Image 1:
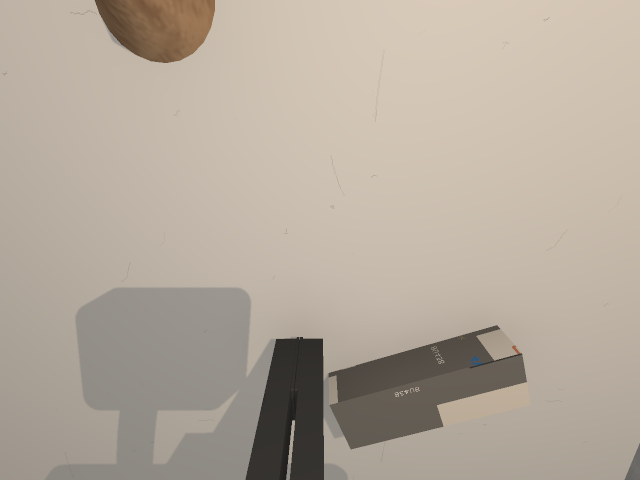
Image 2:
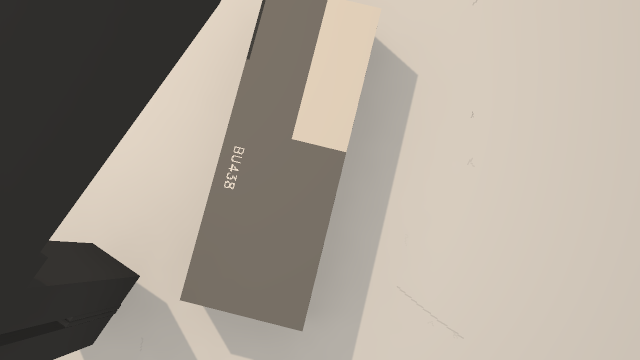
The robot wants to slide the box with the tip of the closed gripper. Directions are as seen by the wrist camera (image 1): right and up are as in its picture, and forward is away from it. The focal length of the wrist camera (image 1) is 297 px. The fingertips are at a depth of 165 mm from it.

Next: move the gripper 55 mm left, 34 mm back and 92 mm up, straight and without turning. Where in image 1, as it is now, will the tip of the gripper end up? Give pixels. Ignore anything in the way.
(172, 171)

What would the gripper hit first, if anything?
Nothing

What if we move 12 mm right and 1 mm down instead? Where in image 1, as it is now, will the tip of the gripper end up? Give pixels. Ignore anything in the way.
(321, 353)
